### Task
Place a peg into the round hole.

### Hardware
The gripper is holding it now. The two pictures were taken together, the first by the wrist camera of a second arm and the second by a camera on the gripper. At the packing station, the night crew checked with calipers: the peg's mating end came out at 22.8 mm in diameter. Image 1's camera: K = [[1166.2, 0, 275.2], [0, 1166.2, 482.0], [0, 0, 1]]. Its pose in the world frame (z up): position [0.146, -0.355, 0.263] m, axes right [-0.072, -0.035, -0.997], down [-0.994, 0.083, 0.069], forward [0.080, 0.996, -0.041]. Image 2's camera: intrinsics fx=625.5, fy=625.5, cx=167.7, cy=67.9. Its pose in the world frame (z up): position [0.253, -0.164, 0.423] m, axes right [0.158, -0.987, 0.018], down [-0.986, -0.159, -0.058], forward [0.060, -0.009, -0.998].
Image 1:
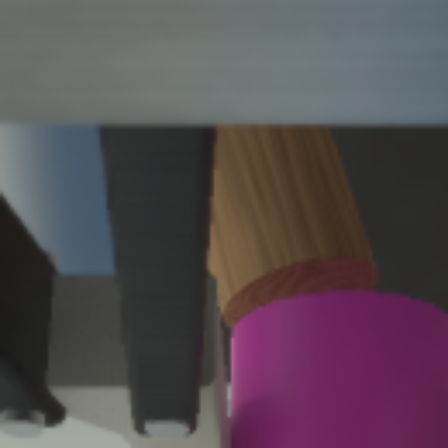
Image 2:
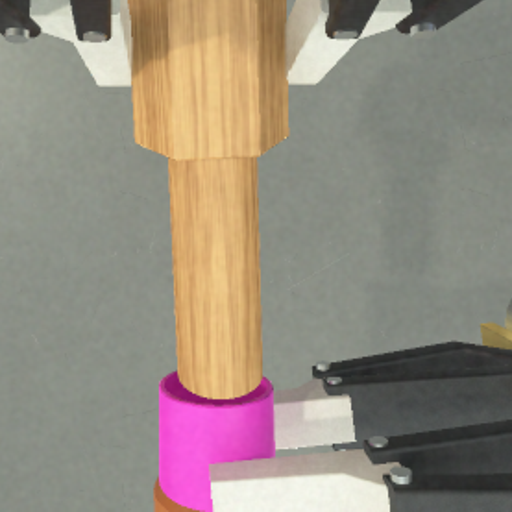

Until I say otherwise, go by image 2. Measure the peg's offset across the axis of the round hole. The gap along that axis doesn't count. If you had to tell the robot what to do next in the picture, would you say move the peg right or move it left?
I'd say move it left.
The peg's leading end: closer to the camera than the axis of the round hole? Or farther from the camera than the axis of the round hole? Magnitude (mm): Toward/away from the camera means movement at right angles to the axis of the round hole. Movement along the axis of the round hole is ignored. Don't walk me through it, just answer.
Closer, 6.0 mm
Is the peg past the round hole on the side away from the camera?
No
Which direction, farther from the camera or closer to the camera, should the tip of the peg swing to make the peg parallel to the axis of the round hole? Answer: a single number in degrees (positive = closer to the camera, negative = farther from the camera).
+16
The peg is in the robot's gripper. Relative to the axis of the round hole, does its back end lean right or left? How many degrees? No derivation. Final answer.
Left, 1°
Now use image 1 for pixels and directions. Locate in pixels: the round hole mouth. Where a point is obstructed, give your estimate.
(343, 334)
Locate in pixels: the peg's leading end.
(300, 297)
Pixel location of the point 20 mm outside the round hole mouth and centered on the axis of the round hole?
(341, 206)
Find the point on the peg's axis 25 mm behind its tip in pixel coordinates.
(254, 148)
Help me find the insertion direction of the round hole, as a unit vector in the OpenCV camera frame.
[0.00, 0.97, -0.25]
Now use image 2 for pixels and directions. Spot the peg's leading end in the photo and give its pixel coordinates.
(220, 371)
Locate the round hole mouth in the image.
(215, 384)
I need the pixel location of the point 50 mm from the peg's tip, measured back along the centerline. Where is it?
(213, 192)
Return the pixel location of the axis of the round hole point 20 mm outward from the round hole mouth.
(214, 308)
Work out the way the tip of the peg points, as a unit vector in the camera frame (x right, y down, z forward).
[0.04, 0.99, 0.13]
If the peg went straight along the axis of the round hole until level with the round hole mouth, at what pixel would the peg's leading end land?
(220, 392)
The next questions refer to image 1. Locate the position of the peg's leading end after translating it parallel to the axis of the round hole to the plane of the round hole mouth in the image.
(300, 332)
